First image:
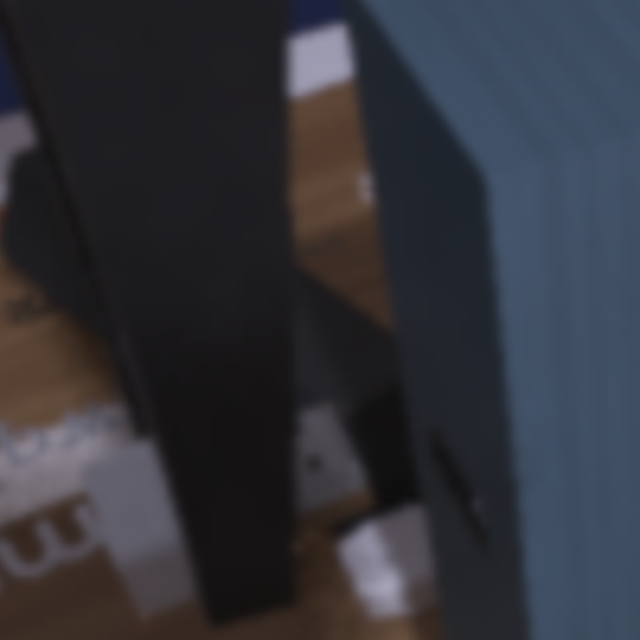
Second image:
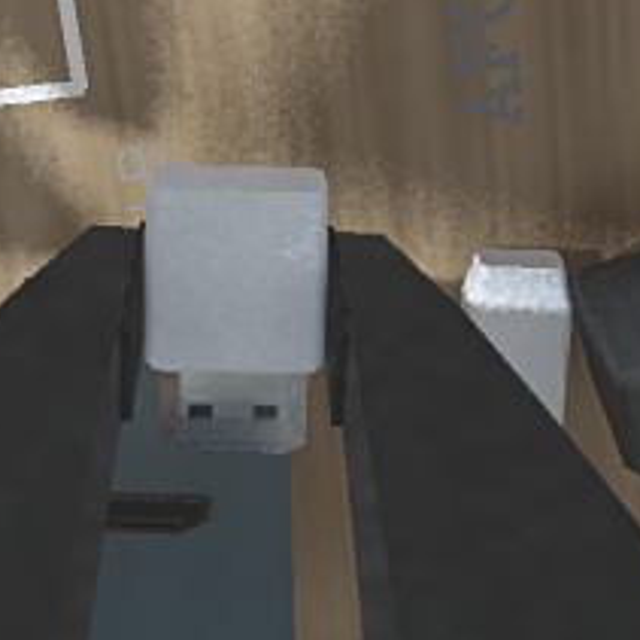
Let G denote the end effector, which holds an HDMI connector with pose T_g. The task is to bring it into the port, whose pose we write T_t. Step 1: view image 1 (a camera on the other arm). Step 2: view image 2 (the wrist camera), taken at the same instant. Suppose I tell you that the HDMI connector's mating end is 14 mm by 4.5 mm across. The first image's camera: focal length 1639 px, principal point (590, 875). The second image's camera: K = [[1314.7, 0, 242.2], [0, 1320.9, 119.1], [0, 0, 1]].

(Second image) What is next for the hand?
Tilt the HDMI connector's back end 5° closer to the camera, pivoting on its tip. Move the HDMI connector 10 mm left and 1 mm farther from the camera. Then guide it straight in.
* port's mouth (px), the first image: (457, 485)
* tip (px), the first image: (349, 447)
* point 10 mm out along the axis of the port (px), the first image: (363, 515)
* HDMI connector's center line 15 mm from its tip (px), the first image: (213, 501)
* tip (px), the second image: (232, 442)
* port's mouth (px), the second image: (127, 512)
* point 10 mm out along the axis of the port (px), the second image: (127, 421)
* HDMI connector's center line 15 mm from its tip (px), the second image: (235, 294)
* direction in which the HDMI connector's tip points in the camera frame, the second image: [-0.02, 0.98, 0.21]
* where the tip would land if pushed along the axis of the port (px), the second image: (230, 516)
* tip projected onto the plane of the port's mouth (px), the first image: (423, 424)
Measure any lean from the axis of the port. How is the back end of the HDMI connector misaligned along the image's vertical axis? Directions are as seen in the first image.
Tilted down
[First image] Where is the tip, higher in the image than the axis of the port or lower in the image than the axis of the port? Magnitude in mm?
7 mm higher
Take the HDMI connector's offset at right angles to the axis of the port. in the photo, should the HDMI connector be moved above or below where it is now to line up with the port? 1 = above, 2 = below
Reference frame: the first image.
2
